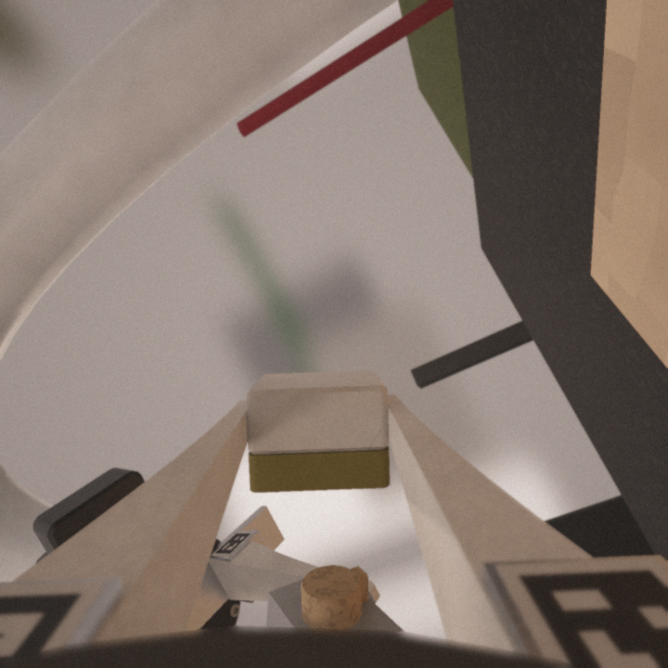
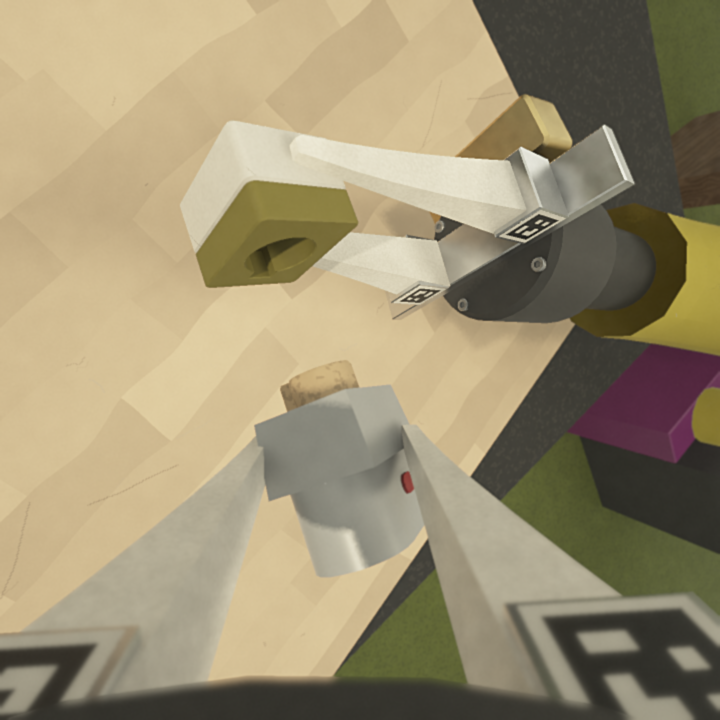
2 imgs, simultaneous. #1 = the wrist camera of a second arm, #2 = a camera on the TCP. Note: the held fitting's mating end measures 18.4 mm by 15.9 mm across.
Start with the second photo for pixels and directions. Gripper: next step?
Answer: Twist the held fitting 30° counterclockwise, as seen from its back end. Move the held fitting 1.8 mm toward the camera. Then slide it straight in.
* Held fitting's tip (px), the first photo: (330, 581)
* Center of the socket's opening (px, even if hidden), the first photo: (320, 469)
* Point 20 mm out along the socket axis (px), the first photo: (323, 543)
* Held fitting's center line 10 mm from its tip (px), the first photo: (332, 618)
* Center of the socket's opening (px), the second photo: (280, 256)
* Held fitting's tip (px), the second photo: (318, 371)
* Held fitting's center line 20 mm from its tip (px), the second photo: (346, 450)
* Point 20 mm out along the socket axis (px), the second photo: (306, 331)
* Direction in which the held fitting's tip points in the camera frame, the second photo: [-0.33, -0.93, 0.14]
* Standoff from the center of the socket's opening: 29.8 mm
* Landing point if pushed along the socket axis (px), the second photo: (280, 259)
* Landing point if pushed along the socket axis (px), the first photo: (327, 470)
